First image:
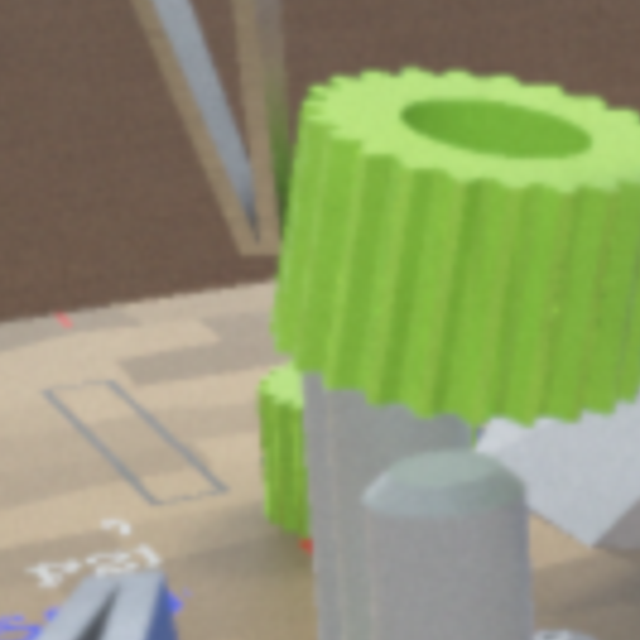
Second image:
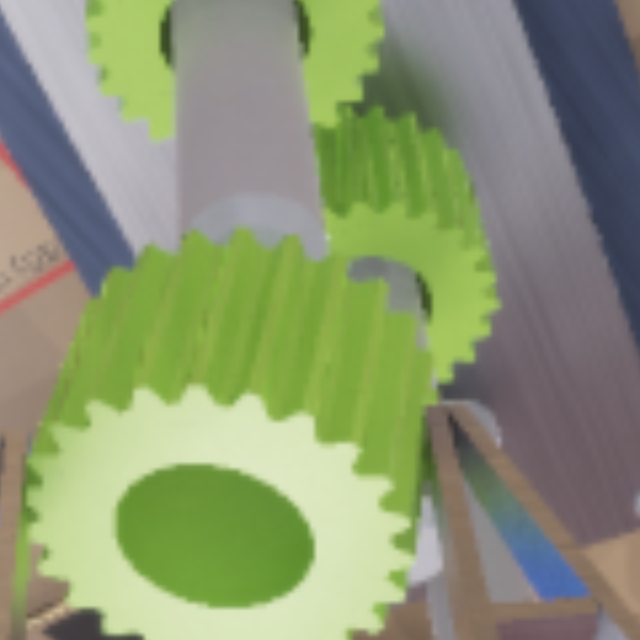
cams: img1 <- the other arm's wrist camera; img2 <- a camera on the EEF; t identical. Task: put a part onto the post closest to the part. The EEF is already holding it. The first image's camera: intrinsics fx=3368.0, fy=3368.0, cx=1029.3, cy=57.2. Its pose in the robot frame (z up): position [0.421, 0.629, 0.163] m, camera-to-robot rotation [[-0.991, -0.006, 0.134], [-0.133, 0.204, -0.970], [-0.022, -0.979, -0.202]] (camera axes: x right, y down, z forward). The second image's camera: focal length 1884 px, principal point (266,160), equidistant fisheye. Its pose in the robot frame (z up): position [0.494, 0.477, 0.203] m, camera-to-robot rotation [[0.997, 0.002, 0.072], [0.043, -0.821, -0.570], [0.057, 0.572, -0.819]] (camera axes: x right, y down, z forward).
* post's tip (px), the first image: (444,467)
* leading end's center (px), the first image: (460,354)
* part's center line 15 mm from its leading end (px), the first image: (488,181)
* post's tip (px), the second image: (254,268)
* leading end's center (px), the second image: (255,375)
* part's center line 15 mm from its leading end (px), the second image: (223,497)
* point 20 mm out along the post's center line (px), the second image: (268,427)
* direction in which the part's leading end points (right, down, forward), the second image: [0.16, -0.55, 0.82]
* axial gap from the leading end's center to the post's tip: 8.1 mm
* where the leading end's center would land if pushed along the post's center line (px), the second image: (250,315)
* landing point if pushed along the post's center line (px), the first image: (465,447)
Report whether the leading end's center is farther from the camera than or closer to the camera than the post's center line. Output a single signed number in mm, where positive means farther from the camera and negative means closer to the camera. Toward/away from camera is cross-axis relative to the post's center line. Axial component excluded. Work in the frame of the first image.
+4.9
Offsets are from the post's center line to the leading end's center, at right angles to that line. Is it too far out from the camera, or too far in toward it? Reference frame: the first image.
Too far out from the camera, 4.9 mm.
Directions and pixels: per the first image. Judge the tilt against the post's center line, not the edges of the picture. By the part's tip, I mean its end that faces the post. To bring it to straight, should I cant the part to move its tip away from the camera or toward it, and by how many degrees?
Tip toward the camera, 4°
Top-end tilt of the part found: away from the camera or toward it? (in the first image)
The top end is tilted 4° toward the camera.
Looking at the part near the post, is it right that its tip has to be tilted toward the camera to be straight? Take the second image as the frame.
Yes
